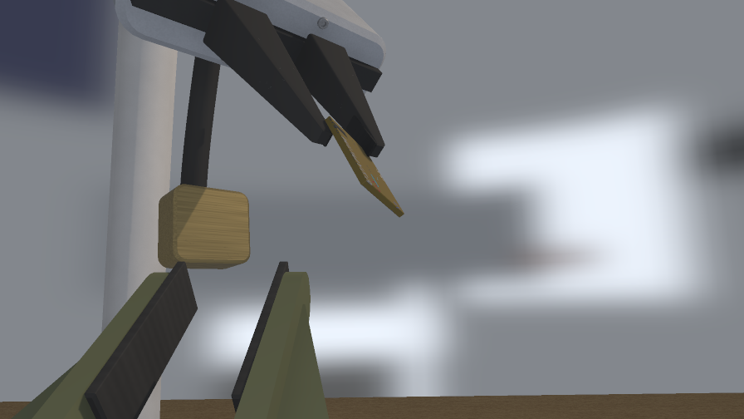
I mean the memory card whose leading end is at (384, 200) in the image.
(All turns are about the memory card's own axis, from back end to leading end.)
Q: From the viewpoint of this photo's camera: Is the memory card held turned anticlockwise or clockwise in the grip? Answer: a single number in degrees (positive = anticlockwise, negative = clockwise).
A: -23

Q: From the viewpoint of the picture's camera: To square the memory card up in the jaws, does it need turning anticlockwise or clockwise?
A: Anticlockwise

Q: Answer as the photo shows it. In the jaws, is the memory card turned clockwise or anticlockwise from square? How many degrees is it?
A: Clockwise, 23 degrees
